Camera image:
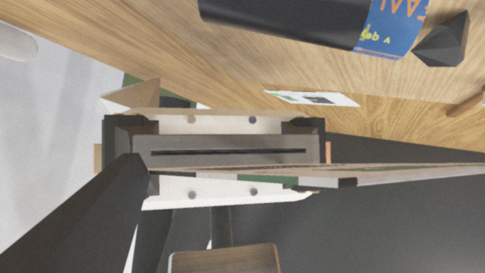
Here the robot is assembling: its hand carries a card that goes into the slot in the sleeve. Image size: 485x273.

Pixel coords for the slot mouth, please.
(233, 151)

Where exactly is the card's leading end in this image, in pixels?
(216, 167)

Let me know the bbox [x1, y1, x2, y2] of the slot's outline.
[152, 148, 304, 155]

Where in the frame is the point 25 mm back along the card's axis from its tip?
(255, 168)

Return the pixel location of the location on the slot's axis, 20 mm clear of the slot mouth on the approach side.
(238, 149)

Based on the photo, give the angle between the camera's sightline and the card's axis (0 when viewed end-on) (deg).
24

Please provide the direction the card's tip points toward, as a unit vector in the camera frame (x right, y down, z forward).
[-0.65, 0.04, 0.76]

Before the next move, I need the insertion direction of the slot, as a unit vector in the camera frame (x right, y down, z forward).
[-0.30, 0.05, 0.95]

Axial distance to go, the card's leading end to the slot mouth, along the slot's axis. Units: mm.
Hard to tell when looking along the axis: roughly 6 to 20 mm. A look from the side would settle it.

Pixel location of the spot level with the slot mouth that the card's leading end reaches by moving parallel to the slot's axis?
(215, 167)

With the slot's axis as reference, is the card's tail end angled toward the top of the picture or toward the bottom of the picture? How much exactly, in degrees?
0°

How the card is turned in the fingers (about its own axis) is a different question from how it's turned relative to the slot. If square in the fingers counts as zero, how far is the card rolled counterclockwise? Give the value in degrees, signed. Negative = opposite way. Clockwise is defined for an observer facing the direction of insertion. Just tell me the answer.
0

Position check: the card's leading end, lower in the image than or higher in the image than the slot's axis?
Lower

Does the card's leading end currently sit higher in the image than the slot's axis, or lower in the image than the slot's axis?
Lower

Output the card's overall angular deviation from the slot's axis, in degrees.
23
